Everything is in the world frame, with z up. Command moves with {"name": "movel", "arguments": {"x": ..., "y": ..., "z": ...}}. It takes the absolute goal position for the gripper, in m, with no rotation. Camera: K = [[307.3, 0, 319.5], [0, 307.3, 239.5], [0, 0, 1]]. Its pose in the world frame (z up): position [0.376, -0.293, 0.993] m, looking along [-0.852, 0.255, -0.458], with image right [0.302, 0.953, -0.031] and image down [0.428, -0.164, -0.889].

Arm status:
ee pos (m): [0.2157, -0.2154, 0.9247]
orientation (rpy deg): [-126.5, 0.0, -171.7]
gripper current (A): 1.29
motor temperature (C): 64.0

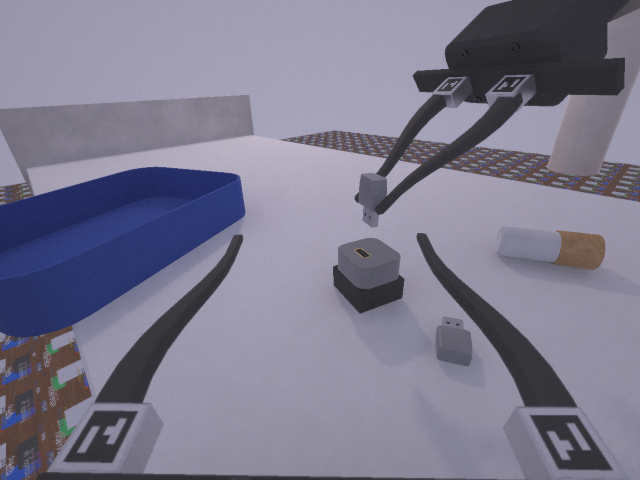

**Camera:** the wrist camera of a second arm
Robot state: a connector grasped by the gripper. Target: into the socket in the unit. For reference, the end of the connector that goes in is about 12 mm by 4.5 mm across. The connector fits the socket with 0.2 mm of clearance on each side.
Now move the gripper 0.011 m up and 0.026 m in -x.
{"name": "movel", "arguments": {"x": 0.1897, "y": -0.2154, "z": 0.9357}}
